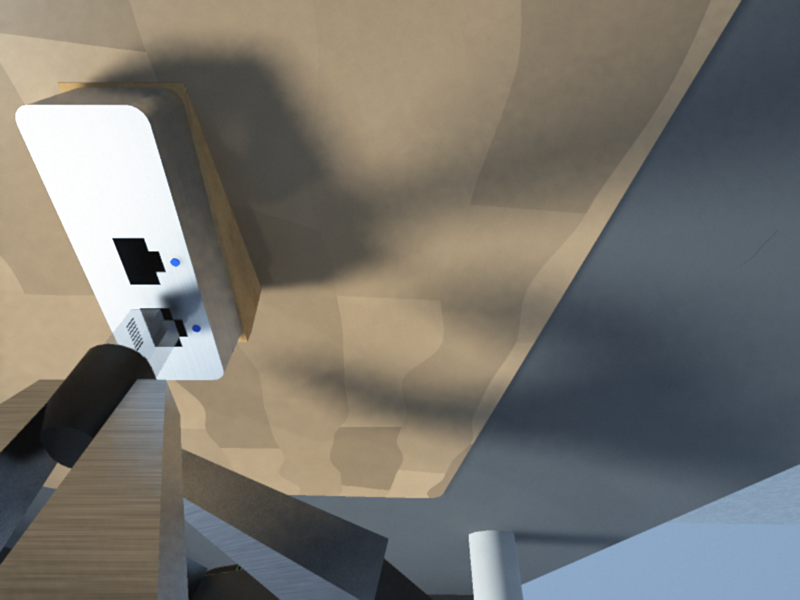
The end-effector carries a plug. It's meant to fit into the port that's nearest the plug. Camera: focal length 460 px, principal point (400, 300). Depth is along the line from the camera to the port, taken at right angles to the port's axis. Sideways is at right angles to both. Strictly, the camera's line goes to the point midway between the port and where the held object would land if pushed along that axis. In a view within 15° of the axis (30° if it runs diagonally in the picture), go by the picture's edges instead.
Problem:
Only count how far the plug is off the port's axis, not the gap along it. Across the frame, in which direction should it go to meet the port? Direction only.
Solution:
right
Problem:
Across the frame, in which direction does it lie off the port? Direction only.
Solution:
left
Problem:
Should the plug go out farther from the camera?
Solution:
Yes
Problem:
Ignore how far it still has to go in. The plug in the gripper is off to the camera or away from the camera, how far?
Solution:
To the camera, 1.9 mm.
